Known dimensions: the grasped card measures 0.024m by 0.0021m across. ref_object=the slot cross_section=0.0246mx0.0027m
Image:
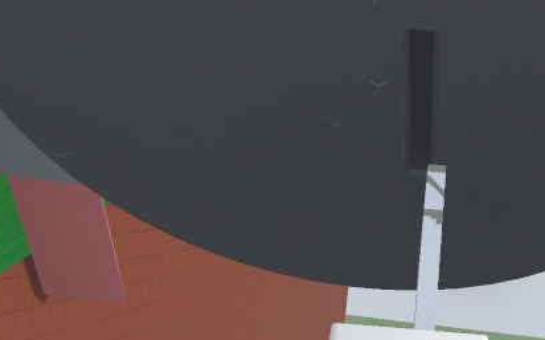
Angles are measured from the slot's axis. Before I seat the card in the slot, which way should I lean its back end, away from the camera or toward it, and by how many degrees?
Toward the camera, by 5 degrees.

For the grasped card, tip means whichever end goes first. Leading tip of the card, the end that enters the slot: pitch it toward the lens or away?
Away

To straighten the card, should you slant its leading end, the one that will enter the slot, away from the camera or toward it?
away

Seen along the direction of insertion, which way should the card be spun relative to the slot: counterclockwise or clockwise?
It should be spun counterclockwise.

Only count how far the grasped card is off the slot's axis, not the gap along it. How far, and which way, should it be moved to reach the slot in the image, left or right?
3 mm left

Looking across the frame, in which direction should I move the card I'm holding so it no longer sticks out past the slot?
To the left.

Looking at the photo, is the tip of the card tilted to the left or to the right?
To the left.

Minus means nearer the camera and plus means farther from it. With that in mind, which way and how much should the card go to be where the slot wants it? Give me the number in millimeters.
-12 mm

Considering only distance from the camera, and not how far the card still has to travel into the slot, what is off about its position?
It is too far from the camera
